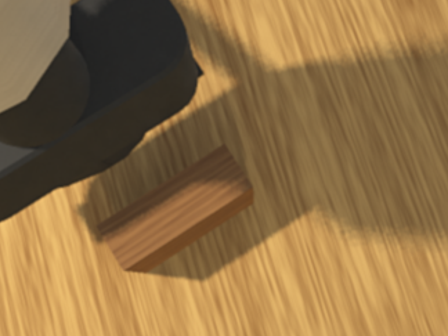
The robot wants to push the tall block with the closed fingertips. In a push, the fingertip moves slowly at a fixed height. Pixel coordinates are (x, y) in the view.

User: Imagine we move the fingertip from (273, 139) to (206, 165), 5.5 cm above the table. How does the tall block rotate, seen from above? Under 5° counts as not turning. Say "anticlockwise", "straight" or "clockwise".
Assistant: anticlockwise
